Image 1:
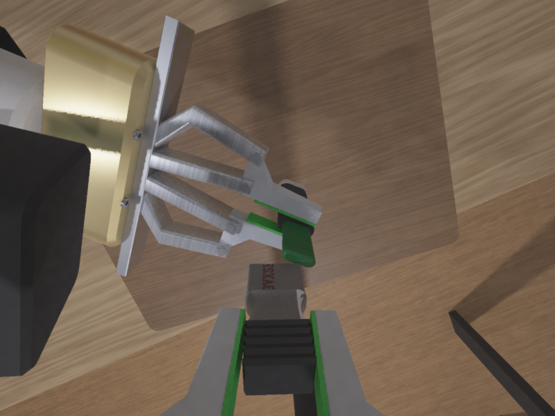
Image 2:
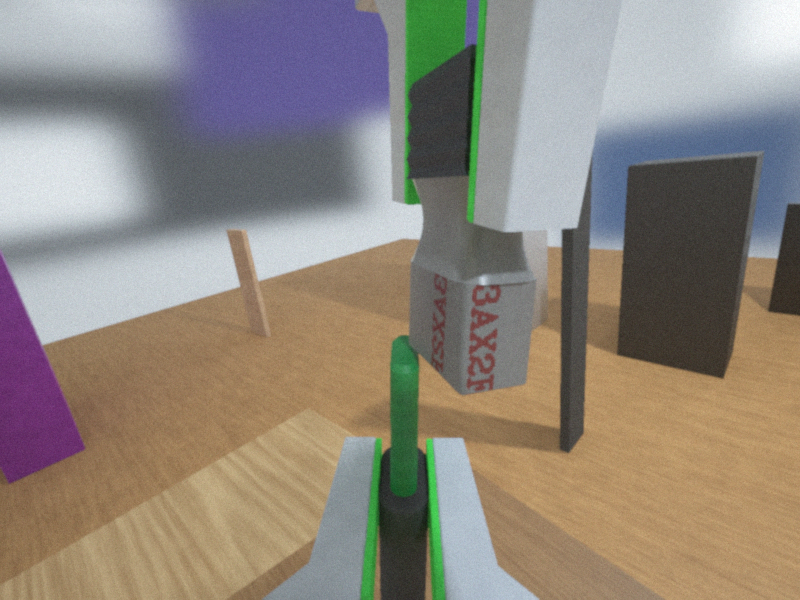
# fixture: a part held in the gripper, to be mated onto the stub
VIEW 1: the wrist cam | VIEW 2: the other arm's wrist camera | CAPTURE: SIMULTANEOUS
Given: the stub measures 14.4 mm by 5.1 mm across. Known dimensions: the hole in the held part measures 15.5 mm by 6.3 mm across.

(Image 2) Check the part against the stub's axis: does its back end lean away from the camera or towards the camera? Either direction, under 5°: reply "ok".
ok

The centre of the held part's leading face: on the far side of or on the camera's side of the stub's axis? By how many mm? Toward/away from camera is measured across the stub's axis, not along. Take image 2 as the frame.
camera's side, 6.4 mm

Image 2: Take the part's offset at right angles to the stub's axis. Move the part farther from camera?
Yes

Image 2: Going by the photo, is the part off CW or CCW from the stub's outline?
It's off 20° CCW.

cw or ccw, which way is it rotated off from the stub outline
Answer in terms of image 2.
ccw

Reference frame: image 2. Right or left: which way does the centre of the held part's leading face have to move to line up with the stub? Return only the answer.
left

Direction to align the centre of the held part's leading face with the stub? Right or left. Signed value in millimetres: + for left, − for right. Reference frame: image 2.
9.8
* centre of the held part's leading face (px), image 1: (274, 274)
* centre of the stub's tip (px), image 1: (299, 260)
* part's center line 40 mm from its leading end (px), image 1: (279, 368)
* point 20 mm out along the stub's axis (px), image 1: (302, 294)
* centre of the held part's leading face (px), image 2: (461, 362)
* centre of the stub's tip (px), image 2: (404, 348)
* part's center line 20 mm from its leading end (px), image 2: (467, 240)
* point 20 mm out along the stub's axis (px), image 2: (405, 240)
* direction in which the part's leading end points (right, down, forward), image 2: [-0.01, 0.97, 0.25]
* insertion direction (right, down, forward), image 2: [0.00, 0.95, 0.32]
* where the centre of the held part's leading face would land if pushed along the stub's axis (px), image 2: (460, 368)
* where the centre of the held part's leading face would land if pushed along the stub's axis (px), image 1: (274, 272)
